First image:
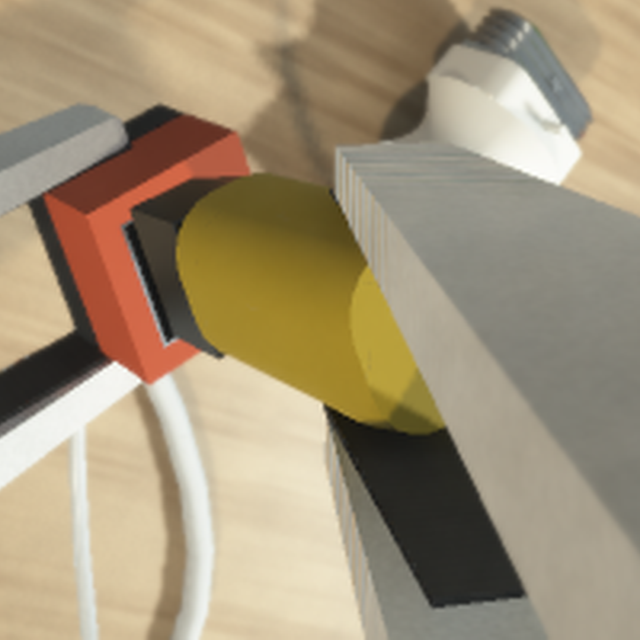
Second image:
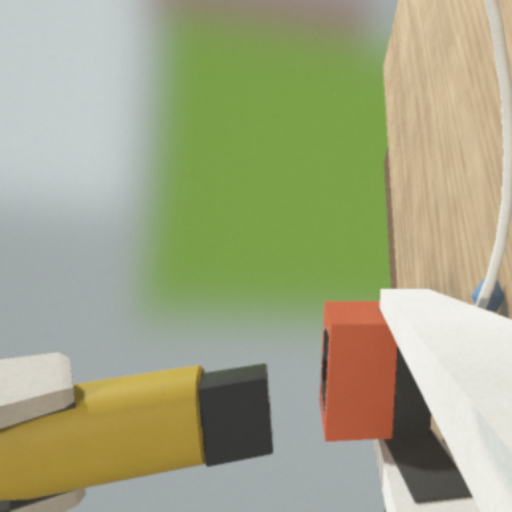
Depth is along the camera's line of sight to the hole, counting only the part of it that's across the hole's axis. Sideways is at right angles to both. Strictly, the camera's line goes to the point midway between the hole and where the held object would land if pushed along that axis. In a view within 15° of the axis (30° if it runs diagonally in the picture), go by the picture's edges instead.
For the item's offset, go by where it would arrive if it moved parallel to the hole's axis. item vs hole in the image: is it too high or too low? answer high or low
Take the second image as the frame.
low
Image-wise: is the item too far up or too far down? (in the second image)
Too far down
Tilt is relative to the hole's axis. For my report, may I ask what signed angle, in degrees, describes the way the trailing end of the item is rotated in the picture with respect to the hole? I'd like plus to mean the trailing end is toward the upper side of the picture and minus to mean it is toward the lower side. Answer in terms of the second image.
-8°
